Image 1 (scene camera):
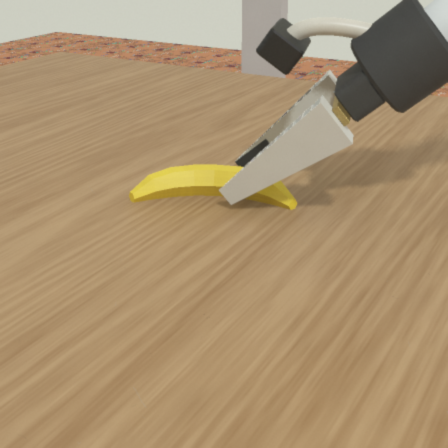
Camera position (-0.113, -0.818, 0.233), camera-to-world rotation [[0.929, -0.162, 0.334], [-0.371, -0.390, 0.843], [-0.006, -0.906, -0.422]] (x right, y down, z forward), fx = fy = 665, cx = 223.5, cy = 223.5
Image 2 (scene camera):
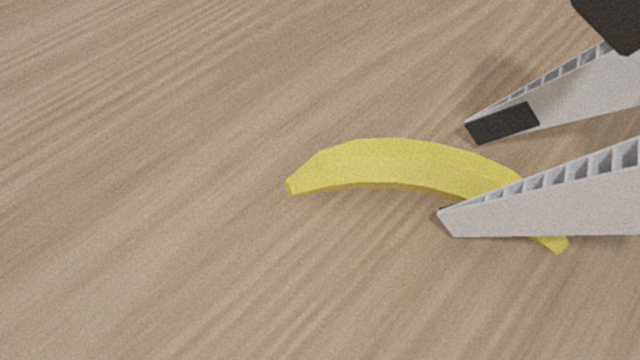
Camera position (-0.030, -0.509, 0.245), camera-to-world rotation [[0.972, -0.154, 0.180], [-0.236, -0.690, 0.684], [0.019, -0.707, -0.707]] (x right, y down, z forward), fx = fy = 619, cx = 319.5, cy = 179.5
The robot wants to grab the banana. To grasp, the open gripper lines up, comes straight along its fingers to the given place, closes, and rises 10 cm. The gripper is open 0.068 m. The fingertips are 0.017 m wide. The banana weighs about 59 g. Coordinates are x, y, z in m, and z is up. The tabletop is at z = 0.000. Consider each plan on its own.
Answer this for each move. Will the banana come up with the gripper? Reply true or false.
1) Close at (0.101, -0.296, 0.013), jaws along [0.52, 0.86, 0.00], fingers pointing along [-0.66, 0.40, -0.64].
true
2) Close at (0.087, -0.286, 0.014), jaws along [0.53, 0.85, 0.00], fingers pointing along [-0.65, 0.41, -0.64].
true
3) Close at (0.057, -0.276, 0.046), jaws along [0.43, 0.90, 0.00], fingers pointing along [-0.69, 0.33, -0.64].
false
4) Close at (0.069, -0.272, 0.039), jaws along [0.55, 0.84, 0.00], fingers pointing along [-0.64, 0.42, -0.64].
false
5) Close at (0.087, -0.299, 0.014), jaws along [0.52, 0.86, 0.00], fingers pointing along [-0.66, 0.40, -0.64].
true
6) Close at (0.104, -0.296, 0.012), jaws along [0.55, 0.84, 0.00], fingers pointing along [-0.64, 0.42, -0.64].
true
